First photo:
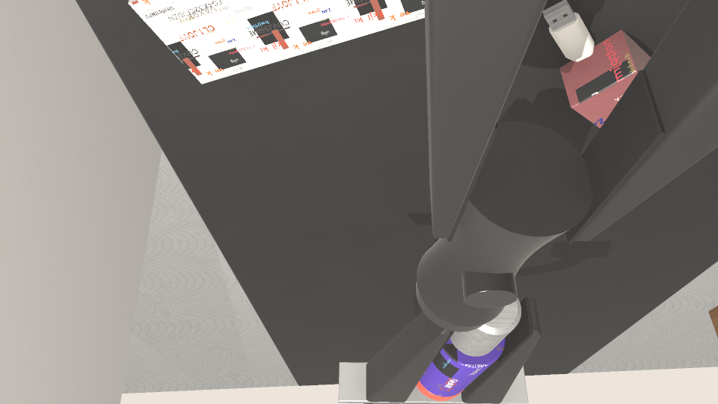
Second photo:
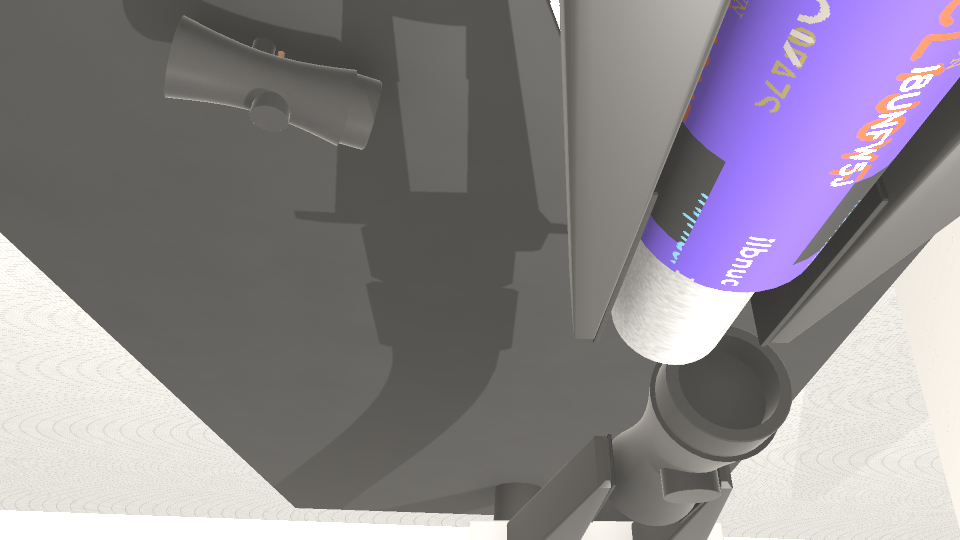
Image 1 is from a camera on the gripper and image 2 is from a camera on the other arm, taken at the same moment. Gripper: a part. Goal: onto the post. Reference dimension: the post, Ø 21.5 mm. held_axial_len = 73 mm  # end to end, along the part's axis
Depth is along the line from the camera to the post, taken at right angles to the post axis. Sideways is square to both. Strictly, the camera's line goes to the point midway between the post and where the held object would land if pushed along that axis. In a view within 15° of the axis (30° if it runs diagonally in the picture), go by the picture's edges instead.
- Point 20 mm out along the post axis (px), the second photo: [641, 360]

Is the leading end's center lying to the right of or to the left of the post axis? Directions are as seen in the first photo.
Left

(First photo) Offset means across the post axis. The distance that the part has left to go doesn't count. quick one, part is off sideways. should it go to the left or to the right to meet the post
to the right
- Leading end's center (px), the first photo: [456, 291]
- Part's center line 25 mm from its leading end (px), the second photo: [696, 419]

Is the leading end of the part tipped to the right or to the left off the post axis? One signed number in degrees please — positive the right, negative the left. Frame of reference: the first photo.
0
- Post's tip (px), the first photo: [494, 305]
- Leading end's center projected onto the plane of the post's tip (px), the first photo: [443, 312]
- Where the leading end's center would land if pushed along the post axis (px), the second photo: [766, 335]

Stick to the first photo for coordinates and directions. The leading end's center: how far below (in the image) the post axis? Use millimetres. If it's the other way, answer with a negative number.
3

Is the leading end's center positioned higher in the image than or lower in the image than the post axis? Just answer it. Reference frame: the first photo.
Lower
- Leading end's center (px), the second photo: [729, 380]
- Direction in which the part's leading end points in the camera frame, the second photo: [0.04, -0.51, -0.86]
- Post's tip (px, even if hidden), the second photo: [664, 317]
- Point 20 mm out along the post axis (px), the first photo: [510, 285]
